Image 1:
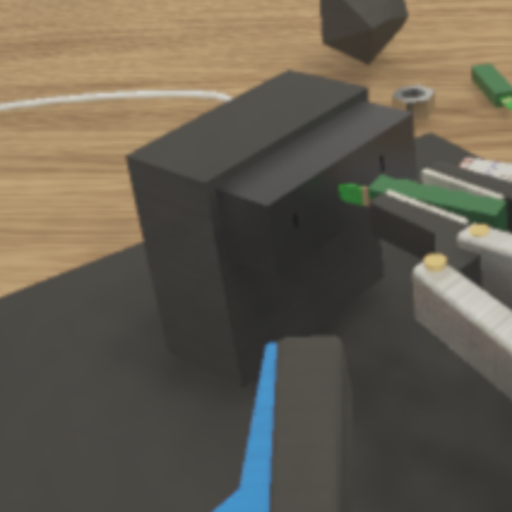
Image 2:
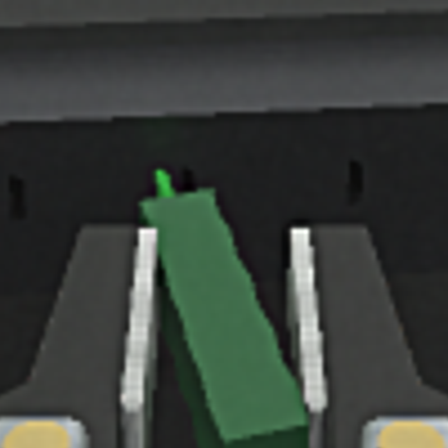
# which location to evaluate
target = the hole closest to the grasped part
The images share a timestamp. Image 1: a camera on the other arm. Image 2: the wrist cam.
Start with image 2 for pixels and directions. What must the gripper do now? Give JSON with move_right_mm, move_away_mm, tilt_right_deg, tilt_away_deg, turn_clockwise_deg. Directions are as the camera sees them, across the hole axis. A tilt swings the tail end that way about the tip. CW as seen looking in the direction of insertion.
{"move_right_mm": 2.9, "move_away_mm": 2.7, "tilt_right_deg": -8, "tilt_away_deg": -1, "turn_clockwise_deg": 4}
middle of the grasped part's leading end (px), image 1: (340,190)
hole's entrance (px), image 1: (340,191)
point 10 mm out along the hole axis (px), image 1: (371,201)
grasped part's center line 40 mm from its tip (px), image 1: (484,221)
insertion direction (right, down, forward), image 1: [-0.81, -0.25, 0.54]
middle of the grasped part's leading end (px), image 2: (159,184)
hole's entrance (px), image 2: (188,191)
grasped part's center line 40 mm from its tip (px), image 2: (255,442)
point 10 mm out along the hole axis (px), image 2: (195,242)
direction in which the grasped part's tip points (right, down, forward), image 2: [-0.23, -0.37, 0.90]
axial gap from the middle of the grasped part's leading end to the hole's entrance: 2.6 mm
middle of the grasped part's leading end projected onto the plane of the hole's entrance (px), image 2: (158,172)
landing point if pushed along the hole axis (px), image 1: (332,188)
